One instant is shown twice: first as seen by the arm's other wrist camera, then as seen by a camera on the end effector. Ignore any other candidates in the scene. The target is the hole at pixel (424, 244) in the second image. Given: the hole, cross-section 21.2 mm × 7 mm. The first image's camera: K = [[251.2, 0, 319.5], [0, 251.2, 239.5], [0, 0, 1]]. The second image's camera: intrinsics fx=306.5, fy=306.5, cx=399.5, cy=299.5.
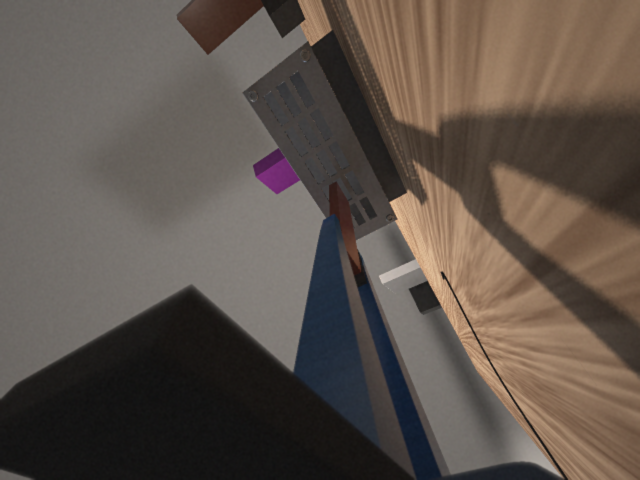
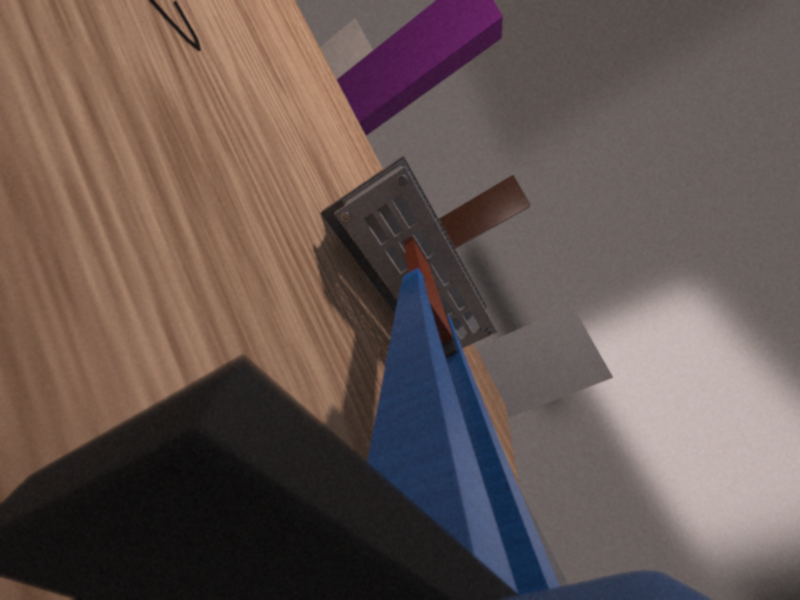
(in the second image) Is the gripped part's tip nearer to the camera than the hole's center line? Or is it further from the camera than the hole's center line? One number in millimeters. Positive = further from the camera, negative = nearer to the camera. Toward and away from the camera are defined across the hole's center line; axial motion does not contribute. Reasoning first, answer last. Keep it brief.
The second image: tip at [415, 251], hole at [424, 244]
The first image: tip at [339, 193], hole at [331, 197]
Let g be the gap along the axis, d the offset away from the second image's camera, and s the offset to the right in the second image
s ≈ -6.9 mm
In the second image it looks 3.2 mm out along the axis: 0.36 g + 0.93 d + 0.04 s = 3.2
In the first image it looks -1.9 mm out along the axis: 0.37 g - 0.93 d + 0.09 s = -1.9
Solving: g = 3.0 mm, d = 2.6 mm
=> +2.6
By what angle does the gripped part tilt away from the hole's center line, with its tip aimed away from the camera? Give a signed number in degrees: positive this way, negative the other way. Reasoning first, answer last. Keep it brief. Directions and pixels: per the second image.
If it were straight, the gripped part would be seen about 22° from end-on
It's seen about 20° from end-on
Its tail end leans 22 - 20 = 2° nearer to the camera, so its tip points further from the camera
=> +2
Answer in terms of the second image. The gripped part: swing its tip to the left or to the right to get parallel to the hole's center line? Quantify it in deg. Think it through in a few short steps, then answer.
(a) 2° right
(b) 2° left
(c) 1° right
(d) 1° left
Tip at [415, 251]
30 mm back along its center line: [420, 269]
If it were straight, that would be at [418, 270]
The difference has a component of 1.7 px to the right
At about 1.73 px/mm, that's 1.7 / 1.73 = 1.0 mm
Its tail end leans asin(1.0 / 30) = 2° that way, so its tip points to the left
=> a
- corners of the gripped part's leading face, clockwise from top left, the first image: [328, 185], [336, 181], [348, 202], [341, 206]
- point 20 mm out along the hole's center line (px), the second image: [427, 255]
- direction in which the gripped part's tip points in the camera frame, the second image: [-0.04, -0.48, 0.88]
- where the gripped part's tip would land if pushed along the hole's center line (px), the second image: [415, 249]
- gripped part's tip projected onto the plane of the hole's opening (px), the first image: [338, 192]
